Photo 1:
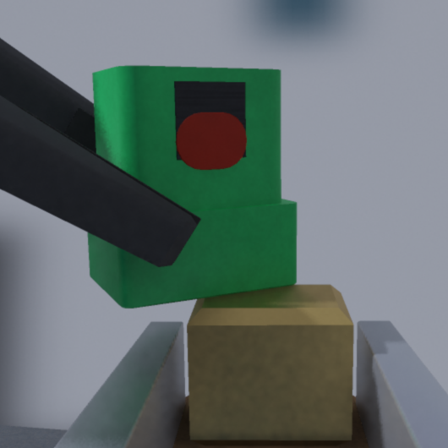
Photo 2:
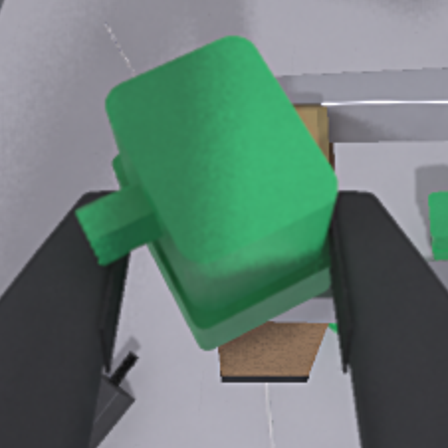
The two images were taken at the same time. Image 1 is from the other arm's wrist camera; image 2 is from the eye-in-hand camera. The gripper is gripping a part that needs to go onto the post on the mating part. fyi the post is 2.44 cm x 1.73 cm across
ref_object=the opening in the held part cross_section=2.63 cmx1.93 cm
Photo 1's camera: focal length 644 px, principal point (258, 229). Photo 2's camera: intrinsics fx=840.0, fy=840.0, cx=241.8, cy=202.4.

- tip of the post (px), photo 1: (269, 295)
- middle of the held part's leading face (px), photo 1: (191, 280)
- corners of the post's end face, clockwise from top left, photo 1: (209, 284), (330, 284), (338, 307), (201, 308)
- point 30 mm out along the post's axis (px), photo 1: (268, 102)
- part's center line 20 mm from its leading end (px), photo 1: (187, 164)
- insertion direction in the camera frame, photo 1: [0.01, 0.98, 0.18]
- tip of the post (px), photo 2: (279, 163)
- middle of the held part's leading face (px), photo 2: (224, 240)
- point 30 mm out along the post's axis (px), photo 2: (288, 69)
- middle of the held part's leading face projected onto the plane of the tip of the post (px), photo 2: (224, 240)
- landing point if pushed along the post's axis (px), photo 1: (191, 281)

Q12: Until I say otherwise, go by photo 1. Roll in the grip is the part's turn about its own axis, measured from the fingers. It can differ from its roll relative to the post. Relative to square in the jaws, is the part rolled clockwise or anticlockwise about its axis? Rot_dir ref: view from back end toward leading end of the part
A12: anticlockwise

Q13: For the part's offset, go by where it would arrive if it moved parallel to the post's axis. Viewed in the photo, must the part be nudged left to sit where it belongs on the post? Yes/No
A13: No

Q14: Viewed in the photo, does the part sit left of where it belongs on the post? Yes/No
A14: Yes

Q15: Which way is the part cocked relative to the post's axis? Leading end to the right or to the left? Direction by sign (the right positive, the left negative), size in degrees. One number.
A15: 0

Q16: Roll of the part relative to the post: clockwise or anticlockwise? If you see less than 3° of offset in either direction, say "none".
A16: anticlockwise

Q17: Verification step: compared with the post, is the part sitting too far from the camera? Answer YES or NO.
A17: YES

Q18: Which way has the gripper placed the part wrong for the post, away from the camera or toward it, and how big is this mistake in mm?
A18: Away from the camera, 10.0 mm.

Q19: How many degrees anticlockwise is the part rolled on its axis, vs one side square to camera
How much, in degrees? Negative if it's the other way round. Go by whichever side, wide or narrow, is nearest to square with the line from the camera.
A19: 21
